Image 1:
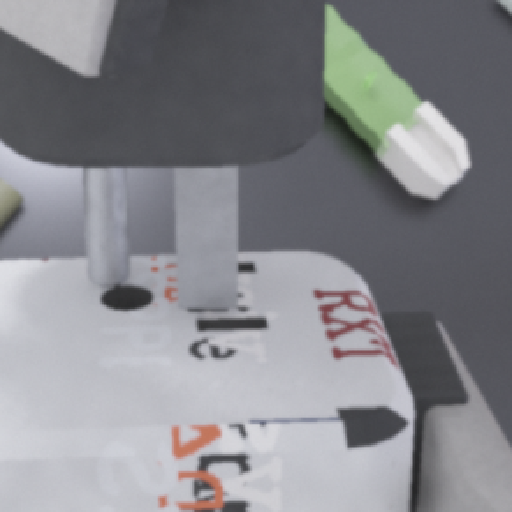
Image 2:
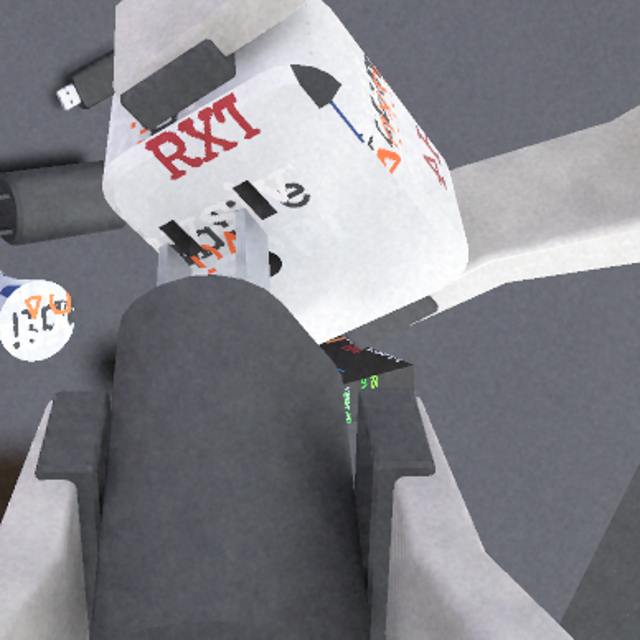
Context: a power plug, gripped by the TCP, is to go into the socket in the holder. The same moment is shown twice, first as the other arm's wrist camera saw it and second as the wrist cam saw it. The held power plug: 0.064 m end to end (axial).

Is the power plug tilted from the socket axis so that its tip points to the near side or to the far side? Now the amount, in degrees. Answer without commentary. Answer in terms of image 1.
0°

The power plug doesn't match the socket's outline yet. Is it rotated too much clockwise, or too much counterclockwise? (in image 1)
It's rotated too much clockwise.

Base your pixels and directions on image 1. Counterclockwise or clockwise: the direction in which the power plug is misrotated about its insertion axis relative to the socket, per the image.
clockwise

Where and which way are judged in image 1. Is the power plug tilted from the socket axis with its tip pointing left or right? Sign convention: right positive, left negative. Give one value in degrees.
0

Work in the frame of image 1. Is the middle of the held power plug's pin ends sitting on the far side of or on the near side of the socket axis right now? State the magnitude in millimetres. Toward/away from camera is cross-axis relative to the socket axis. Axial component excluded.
far side, 3 mm

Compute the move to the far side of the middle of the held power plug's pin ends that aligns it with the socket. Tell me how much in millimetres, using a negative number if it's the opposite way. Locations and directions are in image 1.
-3

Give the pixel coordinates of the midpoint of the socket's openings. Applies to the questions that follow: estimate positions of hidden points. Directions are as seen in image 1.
(180, 296)

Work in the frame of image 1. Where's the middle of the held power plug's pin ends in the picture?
(161, 278)

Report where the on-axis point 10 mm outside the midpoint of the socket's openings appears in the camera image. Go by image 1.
(178, 212)

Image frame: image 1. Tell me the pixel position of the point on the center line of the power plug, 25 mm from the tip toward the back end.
(155, 63)

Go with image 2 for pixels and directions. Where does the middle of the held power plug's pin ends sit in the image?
(232, 260)

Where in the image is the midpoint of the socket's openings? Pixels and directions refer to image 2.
(238, 241)

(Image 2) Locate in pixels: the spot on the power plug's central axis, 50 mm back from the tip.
(236, 586)

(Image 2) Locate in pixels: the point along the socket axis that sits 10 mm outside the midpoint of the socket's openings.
(239, 292)

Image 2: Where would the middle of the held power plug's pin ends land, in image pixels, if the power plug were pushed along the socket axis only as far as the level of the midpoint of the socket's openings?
(232, 256)

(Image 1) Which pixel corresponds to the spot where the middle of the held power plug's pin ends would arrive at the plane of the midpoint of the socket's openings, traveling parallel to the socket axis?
(161, 285)
